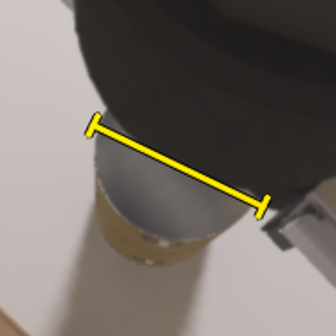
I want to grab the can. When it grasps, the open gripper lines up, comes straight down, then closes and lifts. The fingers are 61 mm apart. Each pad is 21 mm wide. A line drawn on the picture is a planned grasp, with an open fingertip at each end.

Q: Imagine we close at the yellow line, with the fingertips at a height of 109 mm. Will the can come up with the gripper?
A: Yes
